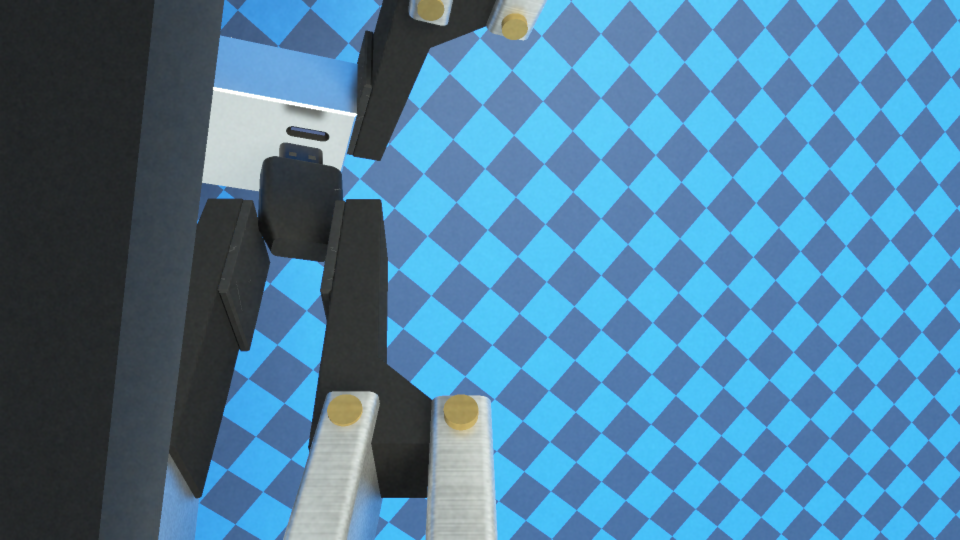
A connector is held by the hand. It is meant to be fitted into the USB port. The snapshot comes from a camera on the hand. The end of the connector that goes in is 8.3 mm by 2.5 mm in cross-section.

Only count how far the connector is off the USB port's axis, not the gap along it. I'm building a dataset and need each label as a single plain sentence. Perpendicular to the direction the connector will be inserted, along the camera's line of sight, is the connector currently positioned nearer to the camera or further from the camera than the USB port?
It is positioned nearer to the camera.
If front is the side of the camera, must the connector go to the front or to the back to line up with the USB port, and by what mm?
To the back, 1 mm.
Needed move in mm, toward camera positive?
-1 mm
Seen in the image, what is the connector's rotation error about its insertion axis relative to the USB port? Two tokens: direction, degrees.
clockwise 3
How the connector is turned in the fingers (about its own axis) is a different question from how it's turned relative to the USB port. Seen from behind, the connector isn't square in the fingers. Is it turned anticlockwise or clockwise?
clockwise
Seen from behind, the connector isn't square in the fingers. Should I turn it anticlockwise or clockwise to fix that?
anticlockwise
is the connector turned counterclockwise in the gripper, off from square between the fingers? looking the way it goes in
no
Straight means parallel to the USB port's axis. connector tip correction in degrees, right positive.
3
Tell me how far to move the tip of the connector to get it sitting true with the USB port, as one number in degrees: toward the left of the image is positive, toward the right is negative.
-3°
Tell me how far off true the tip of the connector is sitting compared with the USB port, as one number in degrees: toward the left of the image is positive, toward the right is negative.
3°
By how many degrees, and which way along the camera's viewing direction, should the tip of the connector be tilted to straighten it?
4° toward the camera
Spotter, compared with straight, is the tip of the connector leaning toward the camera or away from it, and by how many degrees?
Away from the camera, 4°
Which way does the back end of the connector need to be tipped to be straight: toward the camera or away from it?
The back end needs to be tipped away from the camera.
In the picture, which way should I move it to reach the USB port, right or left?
right
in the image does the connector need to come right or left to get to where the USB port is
right
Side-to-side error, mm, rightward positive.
-1 mm
